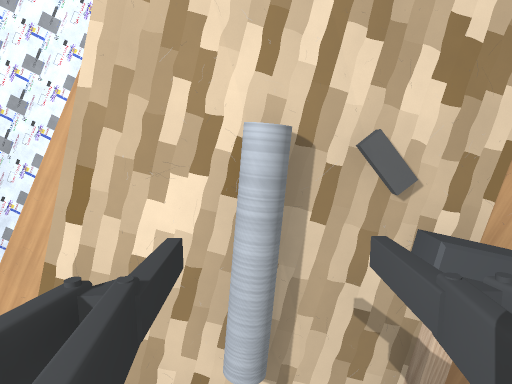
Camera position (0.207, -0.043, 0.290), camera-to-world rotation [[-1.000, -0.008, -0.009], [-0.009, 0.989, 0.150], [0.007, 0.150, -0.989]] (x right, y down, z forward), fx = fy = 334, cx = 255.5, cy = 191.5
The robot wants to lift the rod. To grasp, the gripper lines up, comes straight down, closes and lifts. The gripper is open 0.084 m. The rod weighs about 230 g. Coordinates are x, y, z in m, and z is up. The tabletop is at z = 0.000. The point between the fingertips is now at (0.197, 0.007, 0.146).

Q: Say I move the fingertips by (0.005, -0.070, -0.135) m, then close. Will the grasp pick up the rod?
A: No

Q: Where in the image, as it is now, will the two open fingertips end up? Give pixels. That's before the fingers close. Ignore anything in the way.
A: (208, 115) and (311, 114)
